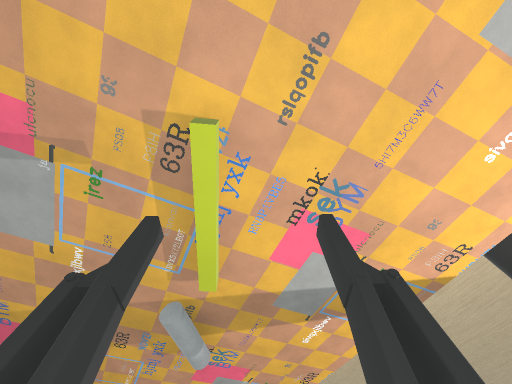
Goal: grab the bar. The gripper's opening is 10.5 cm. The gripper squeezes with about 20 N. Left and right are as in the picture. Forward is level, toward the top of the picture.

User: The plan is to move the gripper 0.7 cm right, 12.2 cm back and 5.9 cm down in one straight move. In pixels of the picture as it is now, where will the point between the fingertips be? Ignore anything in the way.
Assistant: (252, 277)

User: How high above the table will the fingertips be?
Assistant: 2.8 cm

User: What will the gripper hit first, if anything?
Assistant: Nothing

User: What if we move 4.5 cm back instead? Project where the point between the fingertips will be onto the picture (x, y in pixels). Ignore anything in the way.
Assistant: (241, 272)

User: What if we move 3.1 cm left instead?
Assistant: (193, 226)
